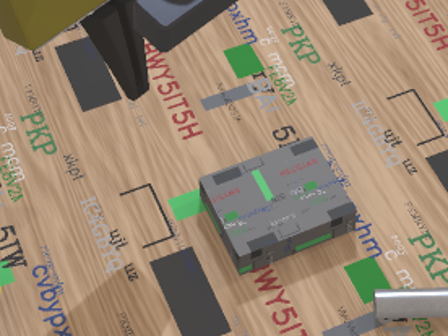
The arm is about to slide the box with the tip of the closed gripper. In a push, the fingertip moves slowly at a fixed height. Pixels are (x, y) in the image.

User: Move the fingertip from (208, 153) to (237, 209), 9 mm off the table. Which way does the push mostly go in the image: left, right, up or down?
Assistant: down

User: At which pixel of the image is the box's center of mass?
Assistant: (276, 203)

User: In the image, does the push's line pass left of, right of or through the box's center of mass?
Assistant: Left of it

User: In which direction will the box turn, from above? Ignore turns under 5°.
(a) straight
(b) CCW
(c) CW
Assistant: b
